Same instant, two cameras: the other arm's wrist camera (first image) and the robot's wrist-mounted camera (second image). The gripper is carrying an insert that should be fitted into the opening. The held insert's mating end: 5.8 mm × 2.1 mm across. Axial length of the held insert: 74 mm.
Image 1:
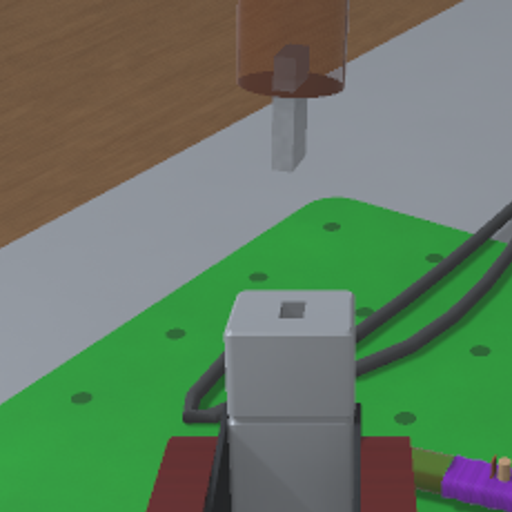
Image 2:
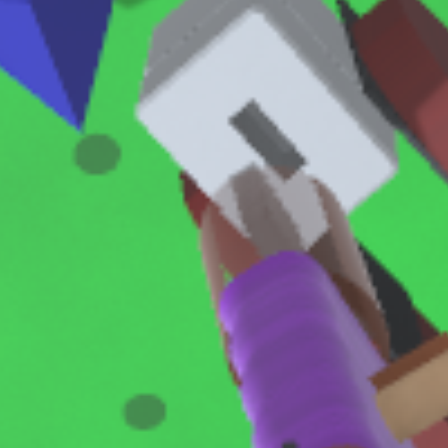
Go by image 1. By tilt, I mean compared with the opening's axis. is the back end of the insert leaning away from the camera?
no
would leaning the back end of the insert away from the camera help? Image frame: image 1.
yes
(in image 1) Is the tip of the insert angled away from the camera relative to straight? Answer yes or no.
yes
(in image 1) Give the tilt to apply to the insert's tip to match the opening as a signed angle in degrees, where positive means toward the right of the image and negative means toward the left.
+3°
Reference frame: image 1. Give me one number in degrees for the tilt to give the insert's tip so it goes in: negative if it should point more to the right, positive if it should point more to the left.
-3°
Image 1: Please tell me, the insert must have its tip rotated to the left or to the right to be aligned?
To the right.
